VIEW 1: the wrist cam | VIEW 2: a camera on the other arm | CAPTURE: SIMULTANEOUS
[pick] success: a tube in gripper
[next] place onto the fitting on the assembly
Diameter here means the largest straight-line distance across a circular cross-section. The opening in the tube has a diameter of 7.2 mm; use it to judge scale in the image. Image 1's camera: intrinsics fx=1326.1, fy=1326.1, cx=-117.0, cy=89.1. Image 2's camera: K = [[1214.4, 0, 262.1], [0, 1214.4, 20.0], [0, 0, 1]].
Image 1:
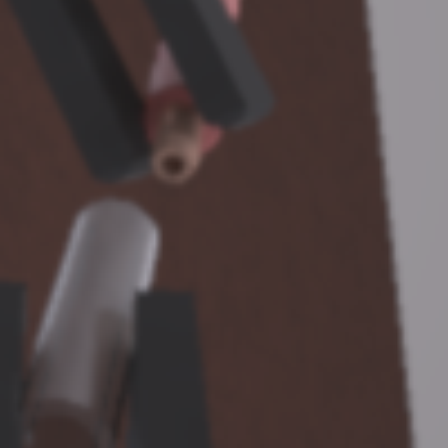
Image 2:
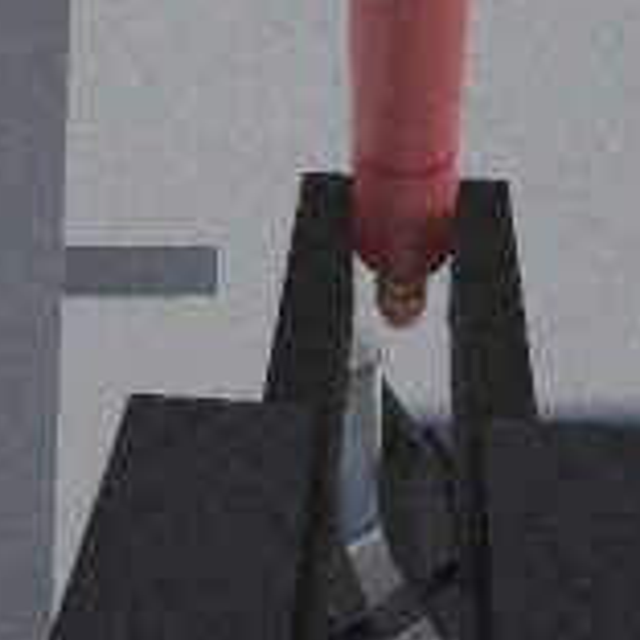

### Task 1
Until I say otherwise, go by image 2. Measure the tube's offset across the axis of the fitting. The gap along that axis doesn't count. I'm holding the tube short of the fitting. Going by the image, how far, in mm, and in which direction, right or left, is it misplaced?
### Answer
8 mm, left

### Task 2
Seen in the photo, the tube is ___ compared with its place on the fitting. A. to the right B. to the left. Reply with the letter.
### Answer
B

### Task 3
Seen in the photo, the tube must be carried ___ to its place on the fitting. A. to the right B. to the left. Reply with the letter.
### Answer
A

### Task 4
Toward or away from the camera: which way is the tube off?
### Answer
Away from the camera
